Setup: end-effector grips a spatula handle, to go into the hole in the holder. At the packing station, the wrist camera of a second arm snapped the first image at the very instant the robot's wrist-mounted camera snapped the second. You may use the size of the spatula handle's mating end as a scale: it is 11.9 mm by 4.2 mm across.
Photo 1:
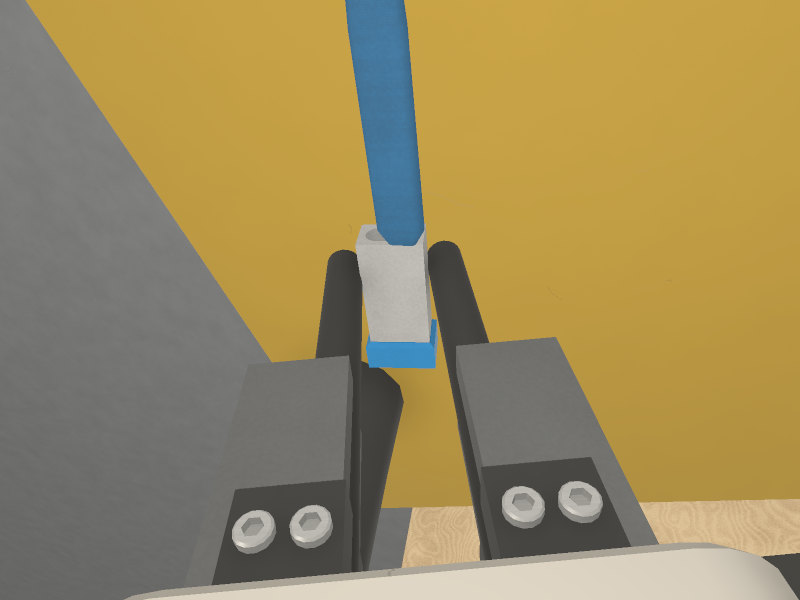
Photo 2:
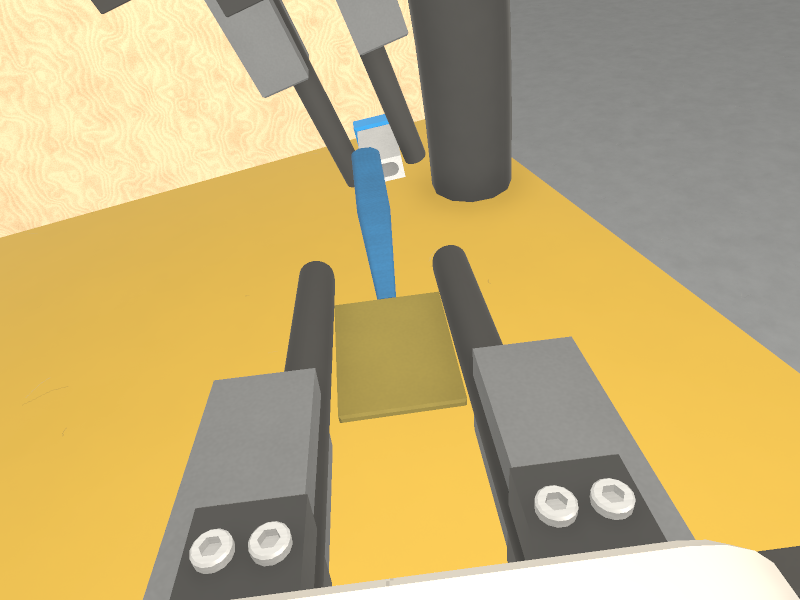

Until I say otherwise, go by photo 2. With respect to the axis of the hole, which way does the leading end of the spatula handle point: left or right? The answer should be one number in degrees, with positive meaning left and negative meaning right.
1.0

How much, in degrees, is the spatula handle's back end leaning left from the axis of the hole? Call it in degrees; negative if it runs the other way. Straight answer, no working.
-1.0

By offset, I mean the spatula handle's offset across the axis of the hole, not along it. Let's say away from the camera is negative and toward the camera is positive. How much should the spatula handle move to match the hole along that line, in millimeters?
-13.7 mm

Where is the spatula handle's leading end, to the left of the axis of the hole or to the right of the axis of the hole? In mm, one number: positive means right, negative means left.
-6.8

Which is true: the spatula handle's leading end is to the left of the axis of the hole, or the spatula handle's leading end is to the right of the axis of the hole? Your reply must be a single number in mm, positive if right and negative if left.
-6.8

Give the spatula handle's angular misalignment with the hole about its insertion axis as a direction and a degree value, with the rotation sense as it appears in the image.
clockwise 7.3 deg

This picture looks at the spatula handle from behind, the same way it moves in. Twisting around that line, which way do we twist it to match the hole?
Counterclockwise.

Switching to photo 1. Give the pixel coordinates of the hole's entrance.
(391, 234)

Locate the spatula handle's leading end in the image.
(402, 242)

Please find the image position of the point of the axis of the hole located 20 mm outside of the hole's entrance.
(383, 167)

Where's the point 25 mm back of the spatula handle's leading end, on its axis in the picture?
(391, 147)

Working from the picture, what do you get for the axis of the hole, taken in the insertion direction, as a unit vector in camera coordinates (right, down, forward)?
[0.08, 0.78, 0.62]

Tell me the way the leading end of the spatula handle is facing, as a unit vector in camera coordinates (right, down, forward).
[0.10, 0.78, 0.61]

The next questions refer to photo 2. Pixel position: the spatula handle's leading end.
(364, 150)

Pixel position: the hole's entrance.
(383, 170)

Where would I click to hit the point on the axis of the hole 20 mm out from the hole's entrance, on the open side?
(386, 192)

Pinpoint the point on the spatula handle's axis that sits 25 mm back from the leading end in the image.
(368, 178)

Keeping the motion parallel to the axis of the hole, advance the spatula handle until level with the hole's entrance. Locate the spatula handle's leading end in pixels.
(364, 144)

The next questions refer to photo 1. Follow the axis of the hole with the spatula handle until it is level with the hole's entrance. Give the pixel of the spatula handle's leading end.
(404, 263)

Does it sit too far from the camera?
No.

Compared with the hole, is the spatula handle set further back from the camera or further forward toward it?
Further forward
